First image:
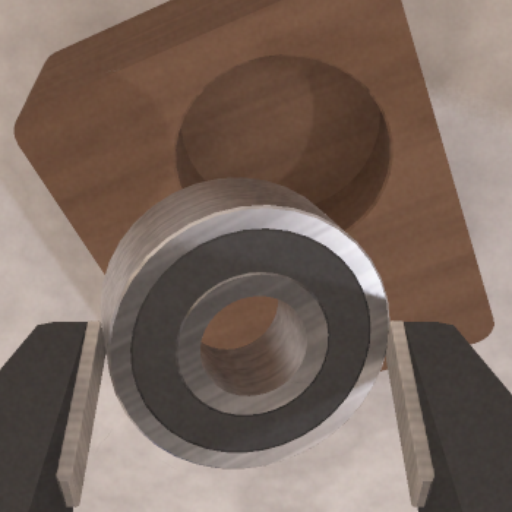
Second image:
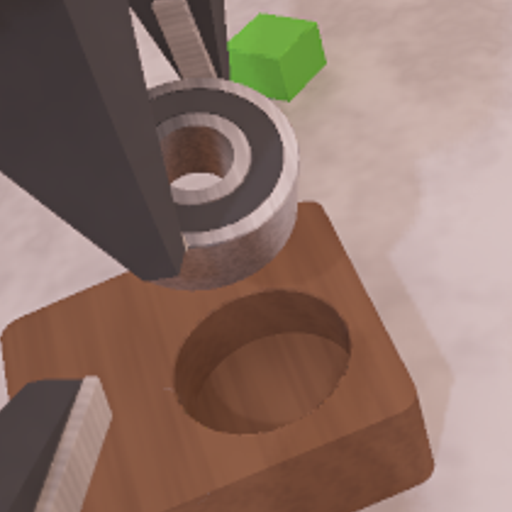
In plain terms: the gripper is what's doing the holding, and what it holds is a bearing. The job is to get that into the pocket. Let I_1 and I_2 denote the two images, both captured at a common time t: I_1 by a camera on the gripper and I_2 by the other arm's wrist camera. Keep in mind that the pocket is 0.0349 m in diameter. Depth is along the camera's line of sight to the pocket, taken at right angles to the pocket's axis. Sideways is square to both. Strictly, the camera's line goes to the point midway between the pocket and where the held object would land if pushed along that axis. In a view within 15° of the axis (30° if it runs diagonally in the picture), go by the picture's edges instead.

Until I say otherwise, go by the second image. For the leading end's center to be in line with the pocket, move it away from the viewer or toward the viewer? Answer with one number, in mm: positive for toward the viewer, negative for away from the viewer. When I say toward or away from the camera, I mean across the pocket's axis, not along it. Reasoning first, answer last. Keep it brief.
The second image: leading end at (198, 203), pocket at (259, 357)
The first image: leading end at (230, 304), pocket at (282, 162)
Let g be the gap along the axis, d the offset away from the second image's camera, and s the offset to the right in the second image
s ≈ 0.0 mm
In the second image it looks 28.6 mm out along the axis: 0.68 g + 0.74 d = 28.6
In the first image it looks -8.3 mm across the axis (right is positive): -0.95 d - 0.32 s = -8.3
Solving: g = 32.6 mm, d = 8.7 mm
Answer: 8.7
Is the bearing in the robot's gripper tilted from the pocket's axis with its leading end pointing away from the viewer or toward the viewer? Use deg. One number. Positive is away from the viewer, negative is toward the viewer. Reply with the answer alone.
18
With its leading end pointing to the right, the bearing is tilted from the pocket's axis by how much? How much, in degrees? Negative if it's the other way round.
-9
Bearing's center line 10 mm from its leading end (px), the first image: (247, 335)
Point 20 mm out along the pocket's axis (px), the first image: (287, 230)
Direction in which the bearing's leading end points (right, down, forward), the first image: [-0.22, -0.40, 0.89]
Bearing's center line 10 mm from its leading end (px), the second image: (195, 169)
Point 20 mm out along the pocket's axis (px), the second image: (230, 285)
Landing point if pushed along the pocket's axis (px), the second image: (247, 326)
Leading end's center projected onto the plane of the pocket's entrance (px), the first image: (233, 181)
